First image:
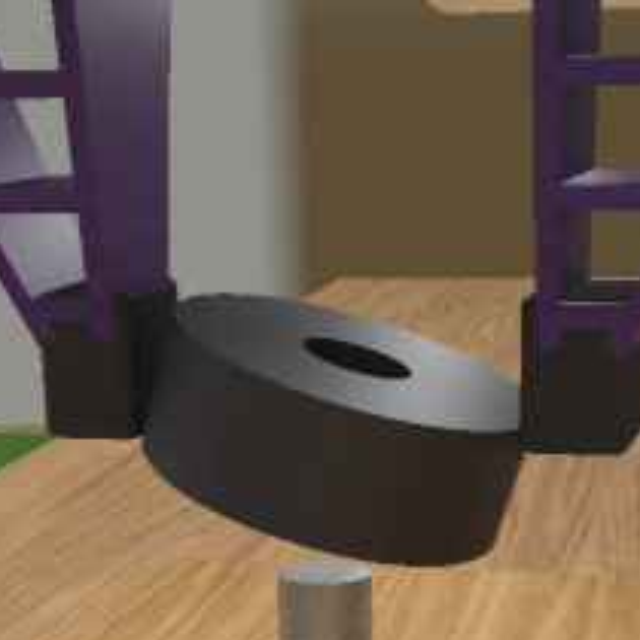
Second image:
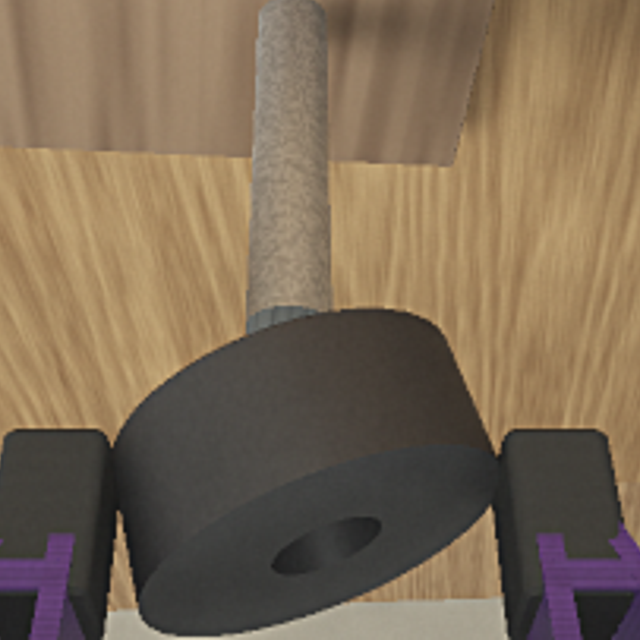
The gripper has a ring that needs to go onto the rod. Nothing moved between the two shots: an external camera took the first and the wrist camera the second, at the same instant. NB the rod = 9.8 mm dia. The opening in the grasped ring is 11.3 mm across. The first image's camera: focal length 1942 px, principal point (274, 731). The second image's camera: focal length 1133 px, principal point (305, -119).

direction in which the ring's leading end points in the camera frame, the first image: [-0.26, 0.87, 0.42]
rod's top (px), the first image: (324, 572)
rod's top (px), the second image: (288, 328)
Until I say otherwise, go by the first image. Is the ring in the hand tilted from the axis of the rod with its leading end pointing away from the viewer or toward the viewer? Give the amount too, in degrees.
7° away
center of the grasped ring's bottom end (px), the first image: (319, 489)
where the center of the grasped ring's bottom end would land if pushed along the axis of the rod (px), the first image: (320, 573)
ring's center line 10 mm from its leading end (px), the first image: (346, 396)
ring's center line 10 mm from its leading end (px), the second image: (314, 504)
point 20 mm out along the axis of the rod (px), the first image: (321, 376)
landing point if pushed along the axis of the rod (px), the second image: (286, 330)
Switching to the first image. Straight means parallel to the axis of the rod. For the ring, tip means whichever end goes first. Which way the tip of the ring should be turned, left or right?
It should be turned to the right.
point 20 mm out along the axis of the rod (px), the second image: (286, 521)
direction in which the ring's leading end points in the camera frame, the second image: [-0.31, -0.62, 0.72]
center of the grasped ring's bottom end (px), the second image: (285, 408)
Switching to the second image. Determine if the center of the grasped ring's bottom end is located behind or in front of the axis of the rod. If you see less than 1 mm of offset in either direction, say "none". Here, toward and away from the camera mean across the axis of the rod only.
none
